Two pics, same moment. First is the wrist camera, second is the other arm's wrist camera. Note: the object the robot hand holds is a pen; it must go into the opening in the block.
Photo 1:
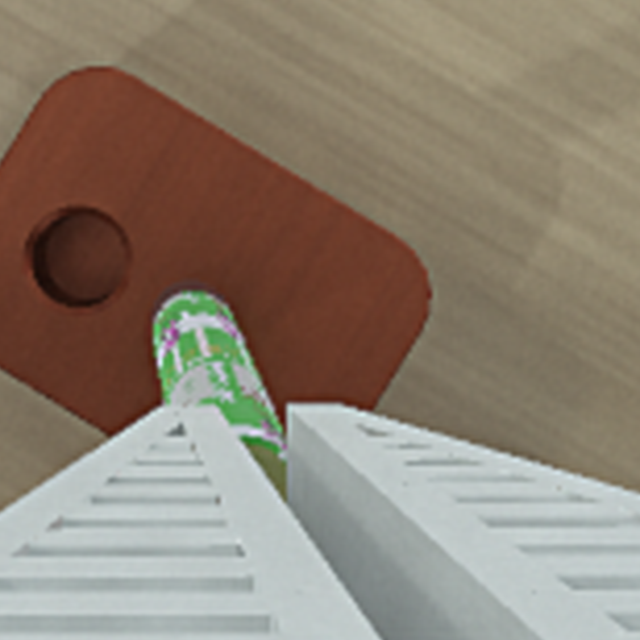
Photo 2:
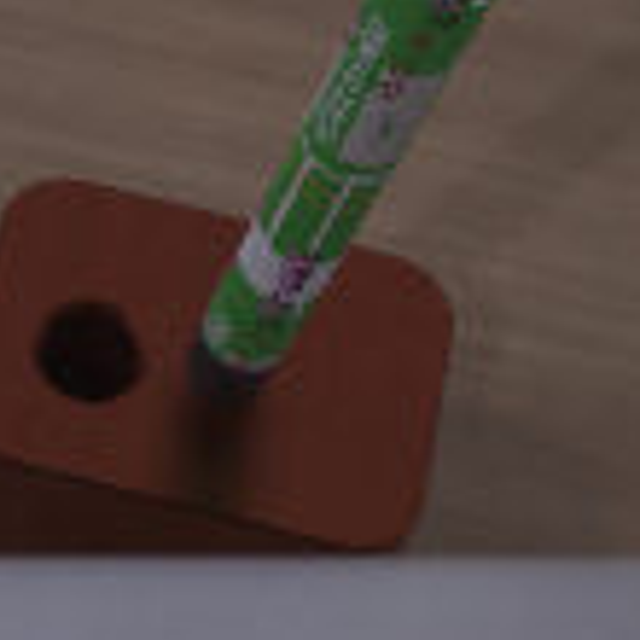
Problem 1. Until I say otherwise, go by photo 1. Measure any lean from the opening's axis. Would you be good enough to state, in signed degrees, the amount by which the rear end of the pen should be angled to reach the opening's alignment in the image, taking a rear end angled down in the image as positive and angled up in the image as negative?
-6°

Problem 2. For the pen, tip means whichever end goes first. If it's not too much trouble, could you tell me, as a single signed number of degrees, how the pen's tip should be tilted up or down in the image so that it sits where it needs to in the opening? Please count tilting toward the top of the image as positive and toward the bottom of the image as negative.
-6°

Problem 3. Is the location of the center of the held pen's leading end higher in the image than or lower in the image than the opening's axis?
lower

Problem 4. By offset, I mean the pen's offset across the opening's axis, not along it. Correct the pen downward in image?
No

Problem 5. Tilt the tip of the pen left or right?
Right

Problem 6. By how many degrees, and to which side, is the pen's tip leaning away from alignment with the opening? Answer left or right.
2 degrees, left
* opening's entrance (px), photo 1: (77,261)
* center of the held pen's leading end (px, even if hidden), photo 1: (189,318)
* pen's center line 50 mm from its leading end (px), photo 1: (213,395)
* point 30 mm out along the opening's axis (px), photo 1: (64,266)
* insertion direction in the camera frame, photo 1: [0.06, -0.01, 1.00]
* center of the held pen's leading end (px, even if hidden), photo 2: (223,371)
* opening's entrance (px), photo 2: (91,351)
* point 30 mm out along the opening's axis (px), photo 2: (119,209)
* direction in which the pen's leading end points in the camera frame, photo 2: [-0.09, 0.48, 0.87]
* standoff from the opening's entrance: 0.0008 m
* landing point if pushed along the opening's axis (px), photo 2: (223,374)
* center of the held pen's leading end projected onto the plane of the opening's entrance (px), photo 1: (189,317)
